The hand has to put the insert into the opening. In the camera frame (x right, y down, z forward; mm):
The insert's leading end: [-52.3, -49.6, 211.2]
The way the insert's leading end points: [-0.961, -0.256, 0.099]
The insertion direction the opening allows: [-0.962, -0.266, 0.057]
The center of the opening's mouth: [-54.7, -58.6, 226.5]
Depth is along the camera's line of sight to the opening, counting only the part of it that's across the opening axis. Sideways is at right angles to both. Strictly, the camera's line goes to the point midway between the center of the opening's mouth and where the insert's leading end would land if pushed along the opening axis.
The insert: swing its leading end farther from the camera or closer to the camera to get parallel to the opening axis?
closer
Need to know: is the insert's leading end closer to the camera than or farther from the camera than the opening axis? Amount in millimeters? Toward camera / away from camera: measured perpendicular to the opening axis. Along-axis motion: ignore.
16 mm closer
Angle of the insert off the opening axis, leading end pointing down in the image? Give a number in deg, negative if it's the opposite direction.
0.9
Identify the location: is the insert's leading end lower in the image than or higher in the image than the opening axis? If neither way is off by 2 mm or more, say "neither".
lower
